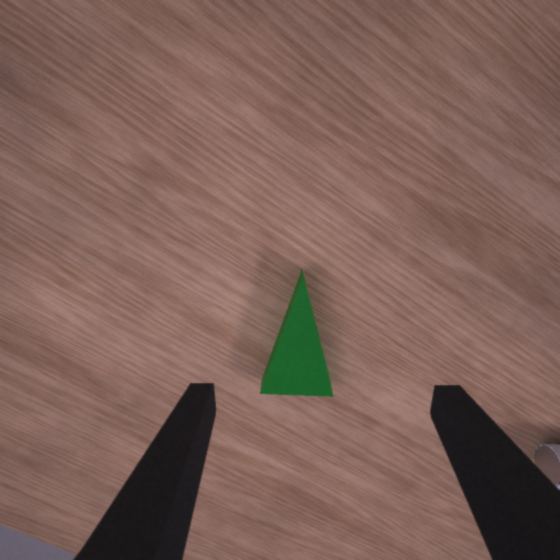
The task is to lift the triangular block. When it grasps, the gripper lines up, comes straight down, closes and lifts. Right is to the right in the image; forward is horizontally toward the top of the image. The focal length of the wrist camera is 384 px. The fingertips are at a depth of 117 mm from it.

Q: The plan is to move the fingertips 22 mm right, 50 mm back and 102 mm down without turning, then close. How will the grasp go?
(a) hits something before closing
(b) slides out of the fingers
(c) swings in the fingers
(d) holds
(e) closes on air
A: a
